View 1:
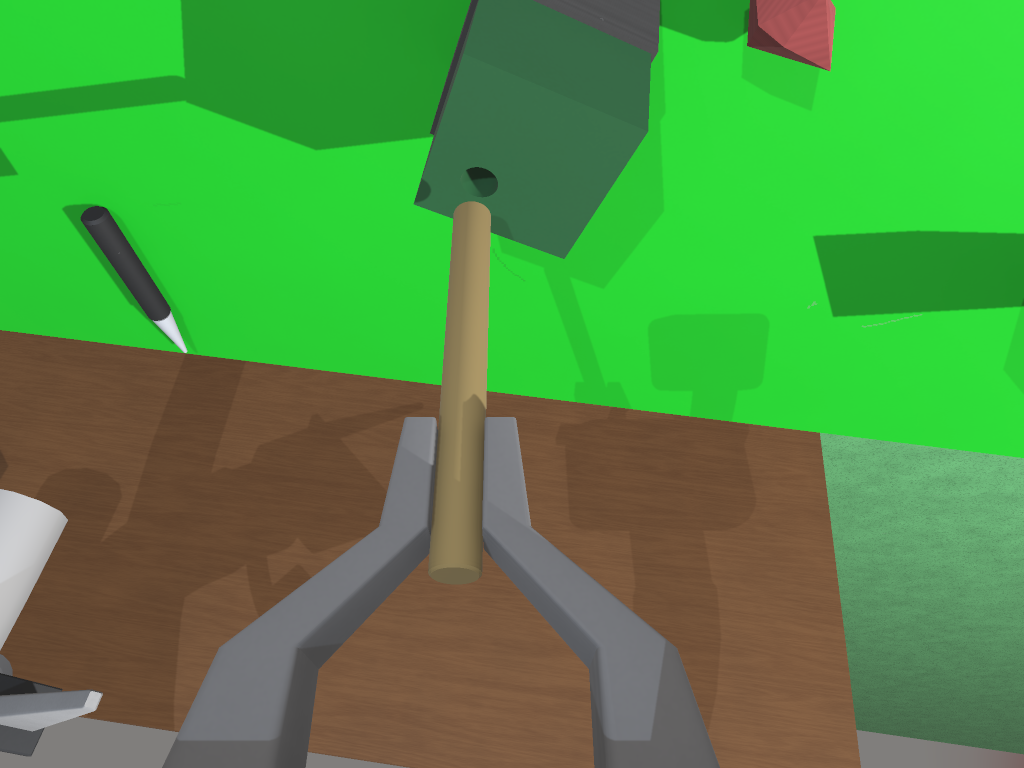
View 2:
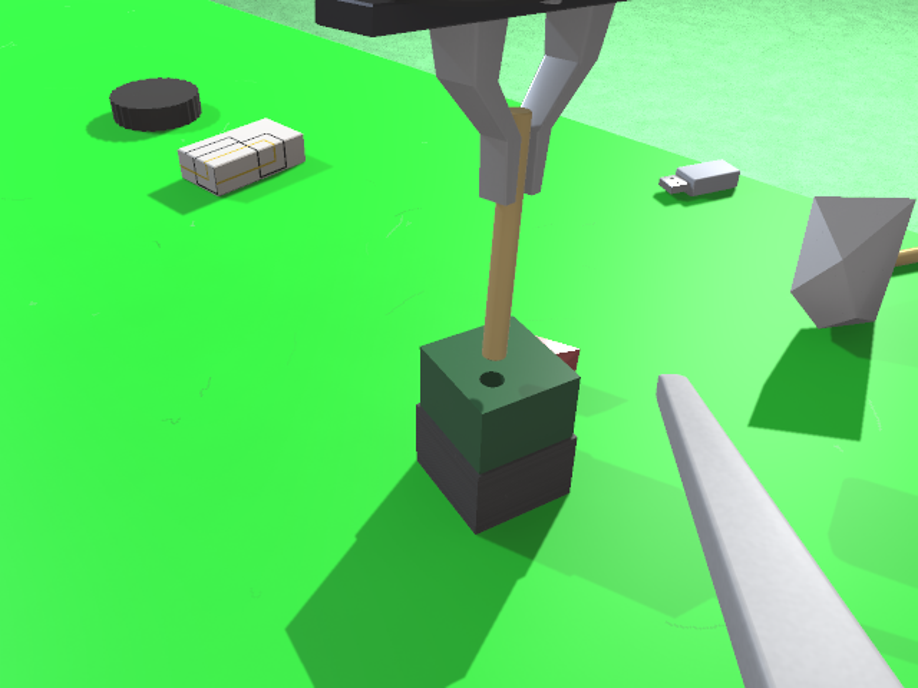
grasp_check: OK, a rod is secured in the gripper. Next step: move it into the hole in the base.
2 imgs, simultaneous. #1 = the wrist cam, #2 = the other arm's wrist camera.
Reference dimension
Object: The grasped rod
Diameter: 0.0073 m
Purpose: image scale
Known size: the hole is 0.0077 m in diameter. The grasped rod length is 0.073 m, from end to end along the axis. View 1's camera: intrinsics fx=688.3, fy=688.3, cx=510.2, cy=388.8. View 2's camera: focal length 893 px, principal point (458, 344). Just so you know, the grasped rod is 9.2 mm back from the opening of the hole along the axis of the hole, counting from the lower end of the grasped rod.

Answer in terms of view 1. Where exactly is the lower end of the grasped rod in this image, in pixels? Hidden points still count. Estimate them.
(472, 215)

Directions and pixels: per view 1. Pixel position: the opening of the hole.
(479, 182)

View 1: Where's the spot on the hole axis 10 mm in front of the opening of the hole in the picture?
(471, 217)

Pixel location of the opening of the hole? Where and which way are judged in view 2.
(492, 379)

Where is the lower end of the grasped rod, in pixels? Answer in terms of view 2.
(494, 355)

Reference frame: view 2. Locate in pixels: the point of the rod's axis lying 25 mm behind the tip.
(501, 278)

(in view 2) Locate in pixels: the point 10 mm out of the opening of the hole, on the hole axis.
(493, 353)

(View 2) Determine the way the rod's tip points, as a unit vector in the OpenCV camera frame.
[-0.07, 0.87, 0.48]

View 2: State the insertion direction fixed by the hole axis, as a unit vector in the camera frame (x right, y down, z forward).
[-0.02, 0.80, 0.59]

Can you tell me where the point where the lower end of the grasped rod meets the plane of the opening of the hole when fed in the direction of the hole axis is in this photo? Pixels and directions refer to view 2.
(492, 379)

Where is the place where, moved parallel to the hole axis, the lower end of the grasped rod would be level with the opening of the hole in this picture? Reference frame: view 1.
(479, 183)

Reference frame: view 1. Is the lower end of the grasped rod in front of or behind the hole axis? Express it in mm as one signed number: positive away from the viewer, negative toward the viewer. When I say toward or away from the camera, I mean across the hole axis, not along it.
0.2

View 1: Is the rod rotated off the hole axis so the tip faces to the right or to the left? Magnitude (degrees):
Left, 7°

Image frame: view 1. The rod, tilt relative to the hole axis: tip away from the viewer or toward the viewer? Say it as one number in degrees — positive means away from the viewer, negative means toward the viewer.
4

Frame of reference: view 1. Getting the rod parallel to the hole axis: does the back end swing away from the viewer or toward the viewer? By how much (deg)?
Away, 4°
